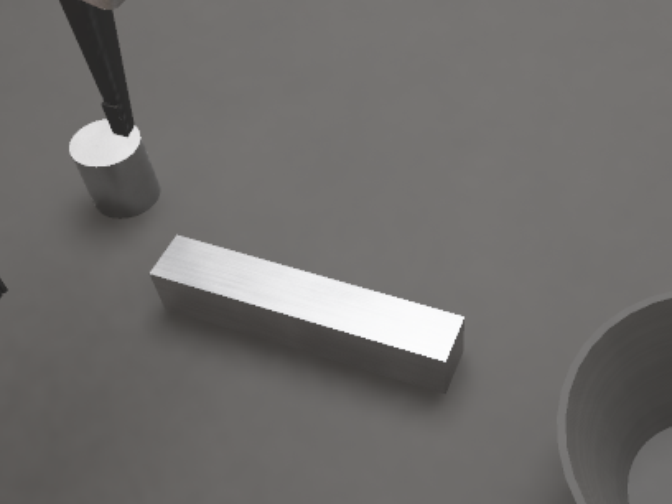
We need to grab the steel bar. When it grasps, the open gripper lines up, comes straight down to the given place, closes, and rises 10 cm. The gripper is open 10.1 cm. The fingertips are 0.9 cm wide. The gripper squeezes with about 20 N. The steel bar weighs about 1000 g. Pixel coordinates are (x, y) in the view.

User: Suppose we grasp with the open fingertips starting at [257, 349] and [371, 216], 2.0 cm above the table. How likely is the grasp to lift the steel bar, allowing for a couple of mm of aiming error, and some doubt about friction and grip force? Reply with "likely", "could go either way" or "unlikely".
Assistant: likely
